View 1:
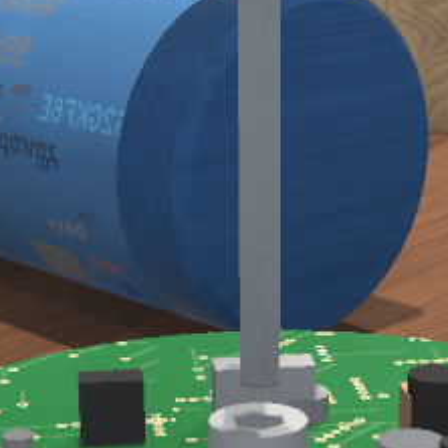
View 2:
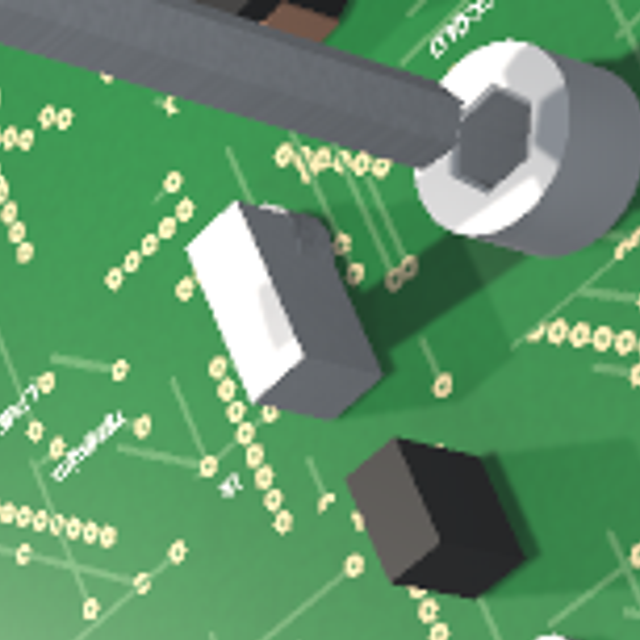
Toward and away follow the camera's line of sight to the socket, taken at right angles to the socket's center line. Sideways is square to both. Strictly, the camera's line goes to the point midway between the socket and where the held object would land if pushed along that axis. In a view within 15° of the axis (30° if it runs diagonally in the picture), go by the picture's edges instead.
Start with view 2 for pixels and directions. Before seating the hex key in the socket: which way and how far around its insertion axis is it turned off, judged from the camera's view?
clockwise 8°
